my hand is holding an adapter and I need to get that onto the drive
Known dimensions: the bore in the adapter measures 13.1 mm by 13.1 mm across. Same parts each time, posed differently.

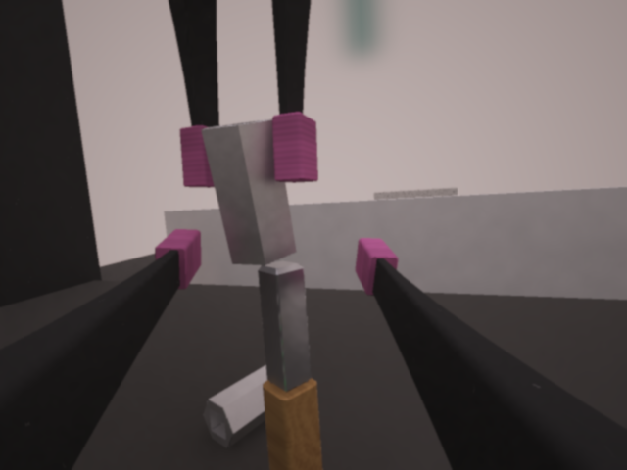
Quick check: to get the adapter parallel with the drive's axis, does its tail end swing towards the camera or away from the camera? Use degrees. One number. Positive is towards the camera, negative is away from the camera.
-13
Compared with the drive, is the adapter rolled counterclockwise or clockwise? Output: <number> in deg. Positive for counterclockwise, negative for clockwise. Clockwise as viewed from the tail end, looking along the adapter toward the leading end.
28
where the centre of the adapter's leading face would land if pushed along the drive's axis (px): (265, 265)
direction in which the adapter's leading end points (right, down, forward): [0.13, 0.93, 0.34]

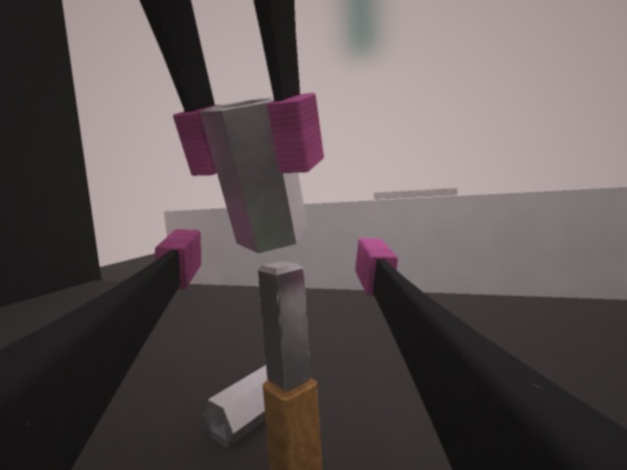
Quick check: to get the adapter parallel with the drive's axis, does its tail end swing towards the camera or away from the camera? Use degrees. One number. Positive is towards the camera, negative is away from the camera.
-19
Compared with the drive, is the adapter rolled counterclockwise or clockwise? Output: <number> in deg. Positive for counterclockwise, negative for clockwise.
1
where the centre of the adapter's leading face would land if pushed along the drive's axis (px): (275, 265)
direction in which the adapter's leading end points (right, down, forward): [0.15, 0.89, 0.44]

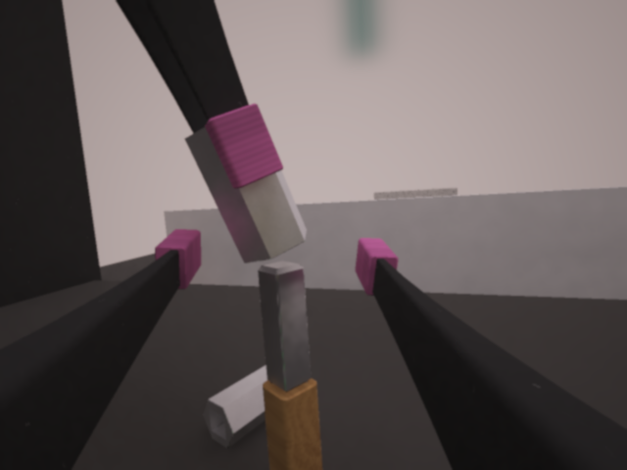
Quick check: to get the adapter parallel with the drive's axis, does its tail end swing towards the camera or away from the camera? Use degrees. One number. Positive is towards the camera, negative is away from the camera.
-7
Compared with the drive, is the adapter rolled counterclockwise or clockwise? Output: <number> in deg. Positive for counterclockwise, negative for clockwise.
15
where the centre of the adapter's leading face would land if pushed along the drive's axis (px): (278, 265)
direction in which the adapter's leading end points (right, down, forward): [0.37, 0.89, 0.25]

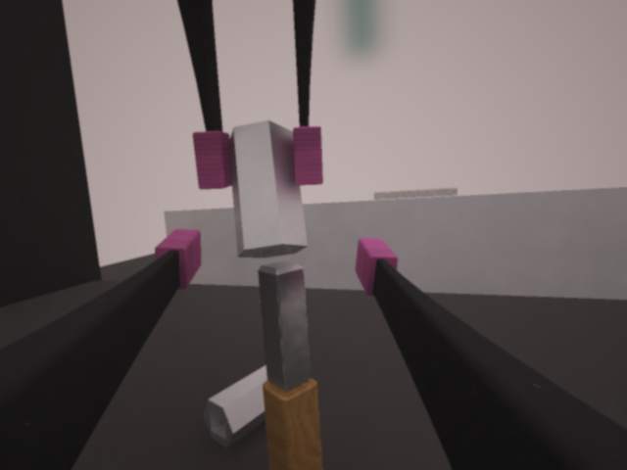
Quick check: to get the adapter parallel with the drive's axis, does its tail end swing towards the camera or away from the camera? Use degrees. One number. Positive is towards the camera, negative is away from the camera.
19
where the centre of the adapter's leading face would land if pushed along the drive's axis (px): (273, 265)
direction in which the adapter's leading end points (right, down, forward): [0.13, 0.97, -0.21]
